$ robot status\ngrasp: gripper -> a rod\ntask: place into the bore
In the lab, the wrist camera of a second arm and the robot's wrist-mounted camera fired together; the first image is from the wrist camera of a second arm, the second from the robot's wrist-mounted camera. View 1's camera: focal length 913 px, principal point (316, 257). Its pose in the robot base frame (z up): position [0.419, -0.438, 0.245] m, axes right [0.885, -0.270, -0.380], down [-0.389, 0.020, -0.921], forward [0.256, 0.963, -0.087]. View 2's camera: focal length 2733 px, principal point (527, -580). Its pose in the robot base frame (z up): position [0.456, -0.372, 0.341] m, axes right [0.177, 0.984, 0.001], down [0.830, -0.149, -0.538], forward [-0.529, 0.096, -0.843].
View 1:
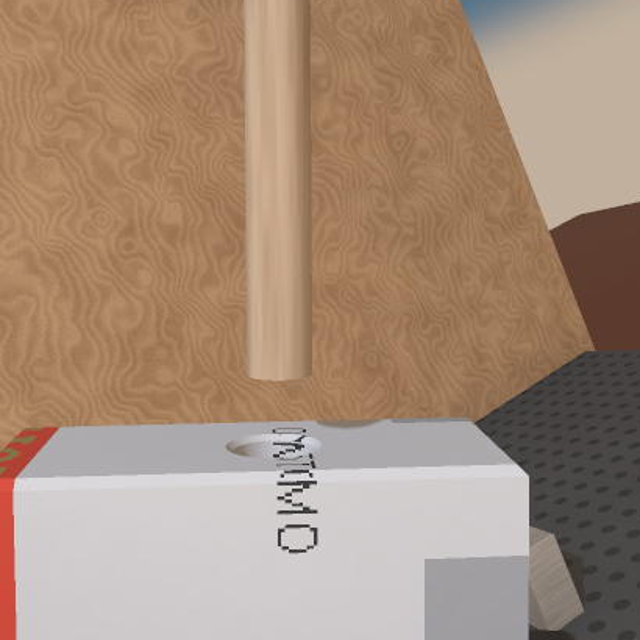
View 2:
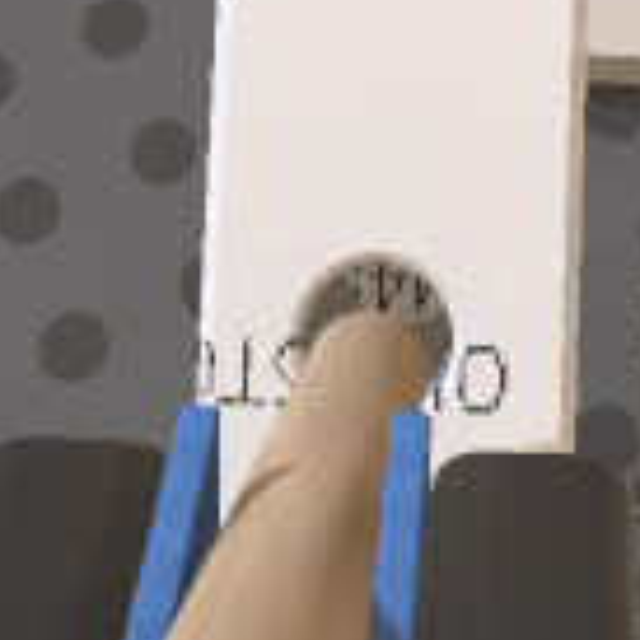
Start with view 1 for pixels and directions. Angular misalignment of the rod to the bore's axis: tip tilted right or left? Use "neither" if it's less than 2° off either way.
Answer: neither
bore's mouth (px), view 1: (273, 445)
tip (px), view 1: (279, 374)
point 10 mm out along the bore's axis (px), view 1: (272, 308)
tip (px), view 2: (366, 375)
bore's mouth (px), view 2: (376, 342)
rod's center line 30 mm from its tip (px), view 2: (304, 552)
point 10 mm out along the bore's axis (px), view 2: (362, 383)
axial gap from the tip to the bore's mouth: 5 mm
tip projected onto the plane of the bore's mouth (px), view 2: (373, 354)
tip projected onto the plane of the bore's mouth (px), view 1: (280, 445)
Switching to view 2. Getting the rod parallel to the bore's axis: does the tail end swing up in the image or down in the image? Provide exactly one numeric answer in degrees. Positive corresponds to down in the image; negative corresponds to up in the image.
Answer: 0
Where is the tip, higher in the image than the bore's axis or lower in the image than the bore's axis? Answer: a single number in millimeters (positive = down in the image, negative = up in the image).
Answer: 0
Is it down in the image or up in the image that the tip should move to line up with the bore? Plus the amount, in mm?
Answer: 0 mm
